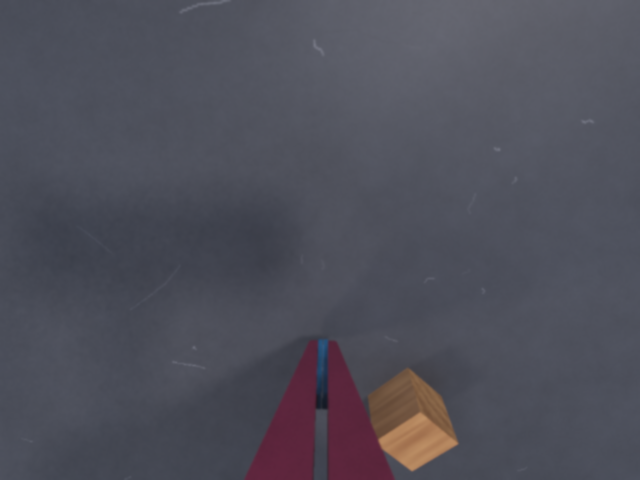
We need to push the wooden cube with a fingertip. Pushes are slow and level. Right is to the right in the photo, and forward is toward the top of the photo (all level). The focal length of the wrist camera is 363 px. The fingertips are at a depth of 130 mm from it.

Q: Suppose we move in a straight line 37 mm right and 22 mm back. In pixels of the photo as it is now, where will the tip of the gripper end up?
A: (419, 394)

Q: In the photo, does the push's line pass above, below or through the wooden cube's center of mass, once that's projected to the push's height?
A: Above it

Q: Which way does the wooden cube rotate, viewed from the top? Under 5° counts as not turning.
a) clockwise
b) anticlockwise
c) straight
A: a
